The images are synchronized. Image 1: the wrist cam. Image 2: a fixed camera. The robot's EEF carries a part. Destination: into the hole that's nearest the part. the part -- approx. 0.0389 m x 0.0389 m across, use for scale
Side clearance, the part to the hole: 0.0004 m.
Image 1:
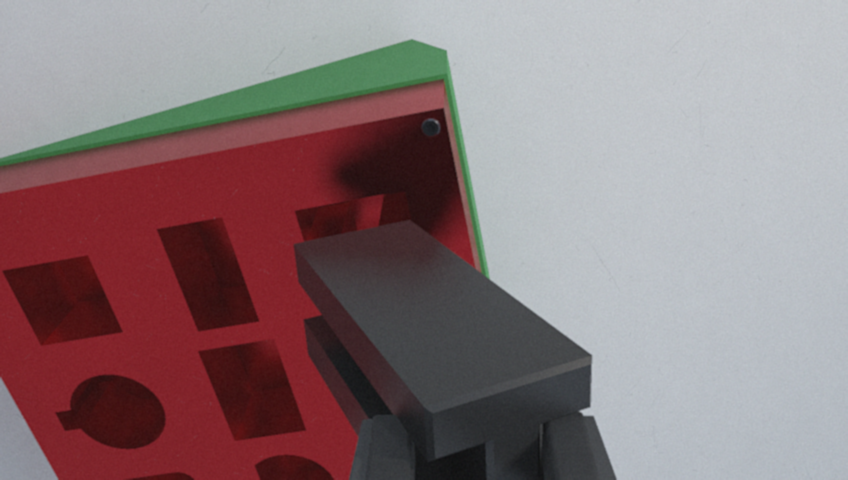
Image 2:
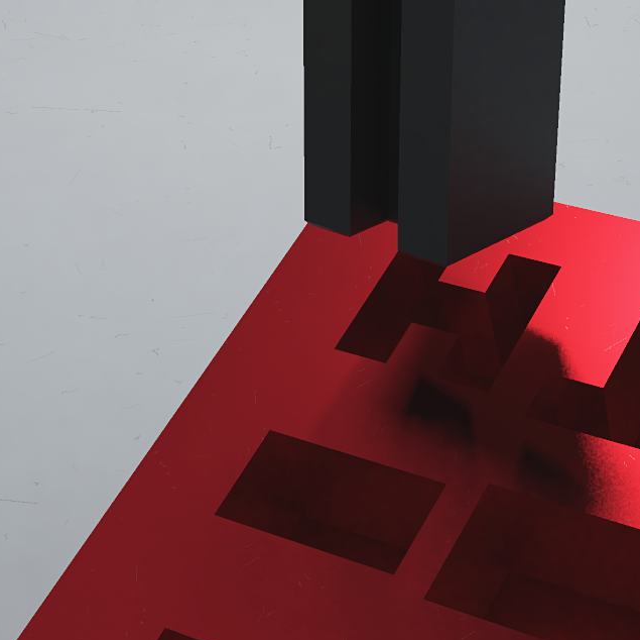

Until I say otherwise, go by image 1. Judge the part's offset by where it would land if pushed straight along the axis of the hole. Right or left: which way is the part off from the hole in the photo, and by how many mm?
Right, 0.8 mm
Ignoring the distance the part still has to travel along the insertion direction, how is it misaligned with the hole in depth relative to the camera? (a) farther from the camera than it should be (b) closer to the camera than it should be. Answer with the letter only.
b
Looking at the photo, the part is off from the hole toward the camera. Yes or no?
Yes
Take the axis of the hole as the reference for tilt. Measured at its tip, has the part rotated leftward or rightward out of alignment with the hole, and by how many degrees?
Leftward, 23.0°
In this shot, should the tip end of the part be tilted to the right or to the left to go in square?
It should be tilted to the right.
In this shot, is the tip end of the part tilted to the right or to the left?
It's tilted to the left.
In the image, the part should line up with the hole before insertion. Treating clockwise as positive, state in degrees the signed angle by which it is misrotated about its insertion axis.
+9.2°
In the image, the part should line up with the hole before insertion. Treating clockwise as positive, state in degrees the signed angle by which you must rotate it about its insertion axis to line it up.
-9.2°
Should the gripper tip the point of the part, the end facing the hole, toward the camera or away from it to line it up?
Toward the camera
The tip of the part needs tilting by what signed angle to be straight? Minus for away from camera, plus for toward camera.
+12.4°
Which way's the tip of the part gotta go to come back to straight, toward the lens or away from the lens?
Toward
